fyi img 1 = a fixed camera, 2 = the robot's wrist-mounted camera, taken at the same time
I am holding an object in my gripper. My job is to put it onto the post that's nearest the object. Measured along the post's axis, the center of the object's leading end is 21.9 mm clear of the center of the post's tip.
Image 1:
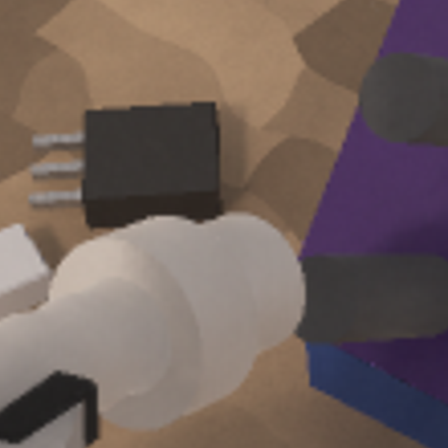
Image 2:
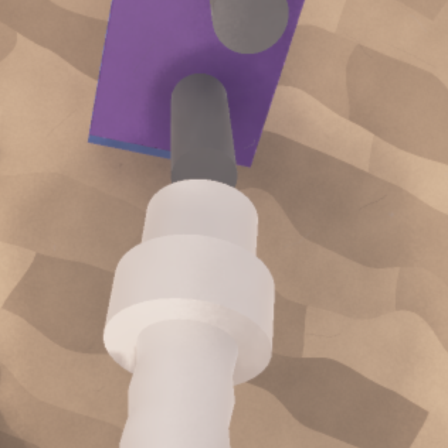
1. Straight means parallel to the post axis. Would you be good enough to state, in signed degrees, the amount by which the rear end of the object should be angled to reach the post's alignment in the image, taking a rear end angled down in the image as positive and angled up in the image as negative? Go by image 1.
-14°
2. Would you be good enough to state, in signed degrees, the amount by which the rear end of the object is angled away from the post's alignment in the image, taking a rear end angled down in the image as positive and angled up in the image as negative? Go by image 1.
+14°
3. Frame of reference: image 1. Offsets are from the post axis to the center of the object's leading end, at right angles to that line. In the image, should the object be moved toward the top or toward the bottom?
Bottom
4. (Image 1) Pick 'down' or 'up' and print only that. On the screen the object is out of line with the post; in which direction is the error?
up
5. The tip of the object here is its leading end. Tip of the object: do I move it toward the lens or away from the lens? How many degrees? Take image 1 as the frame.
Away from the lens, 10°
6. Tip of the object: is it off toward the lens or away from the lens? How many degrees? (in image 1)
Toward the lens, 10°
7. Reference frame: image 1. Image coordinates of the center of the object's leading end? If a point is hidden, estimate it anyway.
x=249, y=280
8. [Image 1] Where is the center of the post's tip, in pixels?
x=319, y=299
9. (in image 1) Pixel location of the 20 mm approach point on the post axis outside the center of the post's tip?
x=258, y=302
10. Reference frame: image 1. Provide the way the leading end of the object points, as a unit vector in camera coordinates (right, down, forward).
[0.52, -0.24, 0.82]
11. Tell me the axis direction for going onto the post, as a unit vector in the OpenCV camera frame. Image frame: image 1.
[0.39, 0.01, 0.92]
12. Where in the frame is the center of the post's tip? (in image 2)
x=204, y=177
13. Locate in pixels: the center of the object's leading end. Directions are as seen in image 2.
x=202, y=217
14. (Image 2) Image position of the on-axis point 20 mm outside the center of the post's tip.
x=207, y=227
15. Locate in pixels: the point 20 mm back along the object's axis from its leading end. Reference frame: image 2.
x=192, y=300
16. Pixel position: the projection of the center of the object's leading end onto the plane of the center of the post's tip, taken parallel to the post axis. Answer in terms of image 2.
x=199, y=164
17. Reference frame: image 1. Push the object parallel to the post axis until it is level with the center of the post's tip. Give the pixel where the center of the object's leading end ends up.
x=316, y=278
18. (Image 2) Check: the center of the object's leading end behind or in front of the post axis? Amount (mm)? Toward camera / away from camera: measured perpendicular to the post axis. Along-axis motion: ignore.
3.4 mm in front
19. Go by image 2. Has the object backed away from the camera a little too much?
No
